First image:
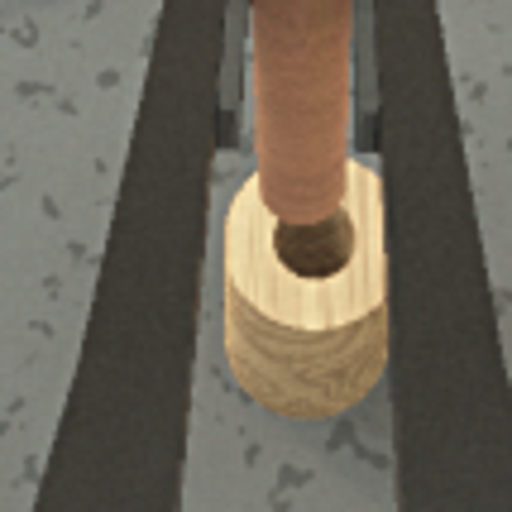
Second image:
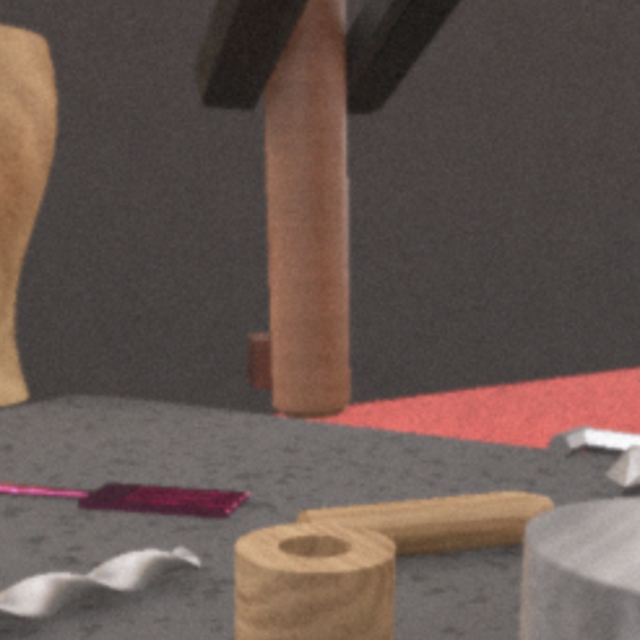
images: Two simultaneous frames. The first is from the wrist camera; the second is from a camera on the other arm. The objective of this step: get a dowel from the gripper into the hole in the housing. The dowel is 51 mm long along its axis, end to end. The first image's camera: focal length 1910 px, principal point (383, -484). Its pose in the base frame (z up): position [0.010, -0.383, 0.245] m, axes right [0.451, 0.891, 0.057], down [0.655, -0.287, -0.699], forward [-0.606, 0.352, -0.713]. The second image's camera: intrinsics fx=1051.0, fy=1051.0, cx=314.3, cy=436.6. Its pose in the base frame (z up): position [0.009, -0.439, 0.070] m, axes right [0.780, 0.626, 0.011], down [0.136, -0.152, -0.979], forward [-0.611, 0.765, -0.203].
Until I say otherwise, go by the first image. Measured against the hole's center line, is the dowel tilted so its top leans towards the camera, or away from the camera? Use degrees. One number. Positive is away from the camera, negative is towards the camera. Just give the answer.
+1

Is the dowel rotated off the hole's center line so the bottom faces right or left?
right

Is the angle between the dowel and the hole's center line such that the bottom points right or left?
right

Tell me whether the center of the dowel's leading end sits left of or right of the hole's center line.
left

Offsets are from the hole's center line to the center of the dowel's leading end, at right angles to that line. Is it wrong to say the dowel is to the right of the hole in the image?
Yes

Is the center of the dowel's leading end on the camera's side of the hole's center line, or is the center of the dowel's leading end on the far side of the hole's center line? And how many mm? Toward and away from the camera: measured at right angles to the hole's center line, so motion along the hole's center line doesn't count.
camera's side, 3 mm
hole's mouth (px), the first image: (315, 238)
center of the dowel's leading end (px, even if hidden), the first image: (302, 188)
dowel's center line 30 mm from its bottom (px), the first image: (301, 46)
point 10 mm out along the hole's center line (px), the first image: (317, 200)
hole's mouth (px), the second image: (315, 546)
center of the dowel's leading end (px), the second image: (311, 413)
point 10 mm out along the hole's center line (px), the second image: (316, 471)
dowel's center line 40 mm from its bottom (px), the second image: (304, 75)
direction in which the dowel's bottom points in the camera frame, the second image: [0.02, 0.98, 0.21]
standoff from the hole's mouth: 18 mm
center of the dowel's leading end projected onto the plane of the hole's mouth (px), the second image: (310, 553)
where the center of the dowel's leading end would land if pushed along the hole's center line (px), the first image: (298, 258)

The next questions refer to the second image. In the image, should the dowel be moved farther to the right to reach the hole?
Yes

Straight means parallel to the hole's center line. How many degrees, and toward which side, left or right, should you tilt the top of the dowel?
2 degrees, right

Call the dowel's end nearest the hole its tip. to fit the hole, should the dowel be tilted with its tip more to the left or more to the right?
left
